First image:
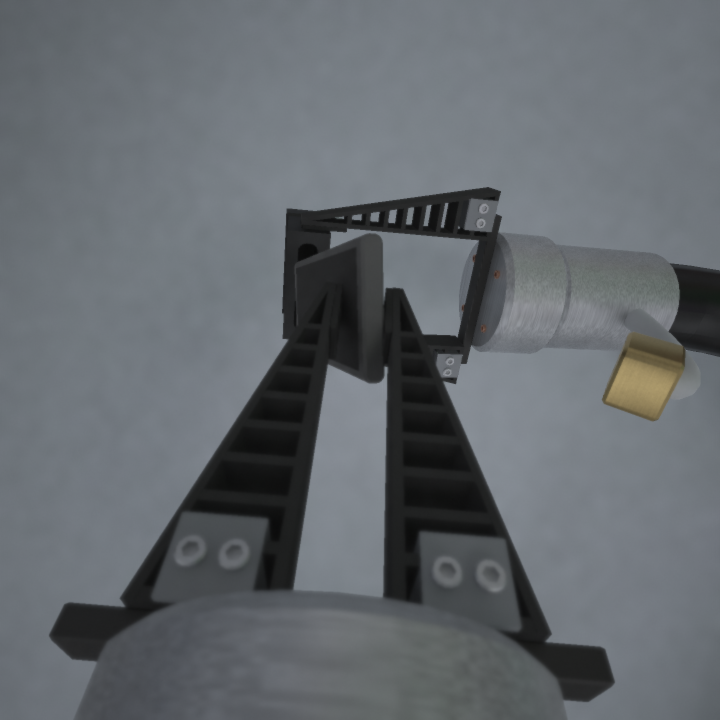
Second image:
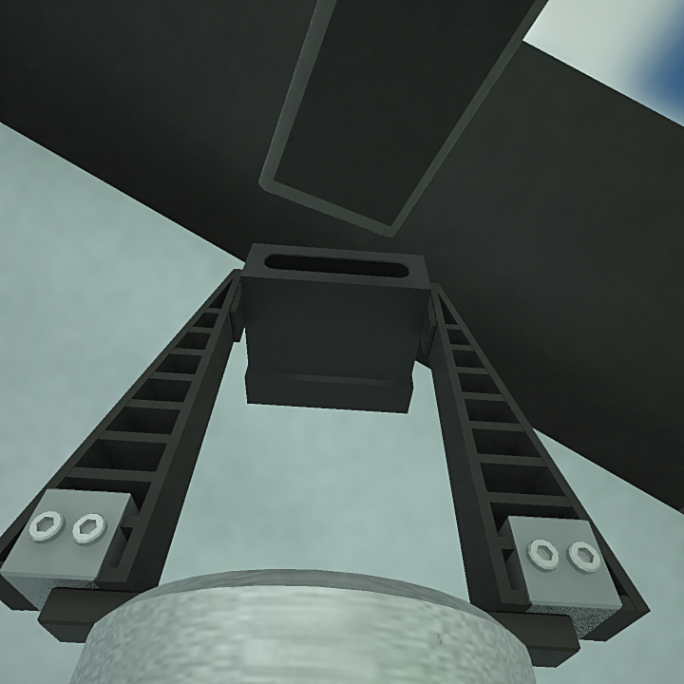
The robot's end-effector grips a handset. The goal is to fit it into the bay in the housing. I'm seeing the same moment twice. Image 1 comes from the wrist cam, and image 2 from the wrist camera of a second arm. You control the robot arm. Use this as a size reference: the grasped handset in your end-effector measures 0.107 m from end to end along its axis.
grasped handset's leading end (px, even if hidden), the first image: (302, 307)
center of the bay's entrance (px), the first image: (305, 289)
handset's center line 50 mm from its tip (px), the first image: (327, 308)
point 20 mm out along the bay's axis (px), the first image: (306, 301)
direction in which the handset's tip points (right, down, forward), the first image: [-0.32, -0.11, 0.94]
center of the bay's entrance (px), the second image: (337, 265)
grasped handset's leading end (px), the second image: (328, 210)
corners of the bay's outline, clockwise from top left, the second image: (267, 252), (407, 262), (410, 277), (262, 267)
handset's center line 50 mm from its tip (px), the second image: (407, 49)
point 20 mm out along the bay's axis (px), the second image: (341, 209)
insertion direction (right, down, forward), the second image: [-0.07, 0.77, 0.63]
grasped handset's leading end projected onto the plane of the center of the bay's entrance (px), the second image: (326, 261)
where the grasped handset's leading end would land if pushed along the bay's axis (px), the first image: (302, 295)
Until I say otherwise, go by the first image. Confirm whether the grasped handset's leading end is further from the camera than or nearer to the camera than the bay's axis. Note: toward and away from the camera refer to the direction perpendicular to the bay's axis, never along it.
further
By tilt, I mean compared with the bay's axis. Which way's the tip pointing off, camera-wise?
Away from the camera.
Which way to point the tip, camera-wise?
Toward the camera.
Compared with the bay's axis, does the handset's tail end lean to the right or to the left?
right
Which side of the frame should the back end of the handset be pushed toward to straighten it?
Left
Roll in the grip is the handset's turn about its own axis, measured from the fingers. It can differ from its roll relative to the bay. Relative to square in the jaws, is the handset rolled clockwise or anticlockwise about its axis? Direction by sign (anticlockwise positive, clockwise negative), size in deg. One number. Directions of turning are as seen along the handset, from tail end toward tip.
6
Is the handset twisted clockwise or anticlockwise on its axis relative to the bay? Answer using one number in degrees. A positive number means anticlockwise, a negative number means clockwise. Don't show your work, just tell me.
3
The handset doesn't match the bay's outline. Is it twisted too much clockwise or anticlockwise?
anticlockwise
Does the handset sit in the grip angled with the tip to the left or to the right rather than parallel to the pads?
left
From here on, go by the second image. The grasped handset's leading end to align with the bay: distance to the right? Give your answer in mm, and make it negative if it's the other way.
3.9
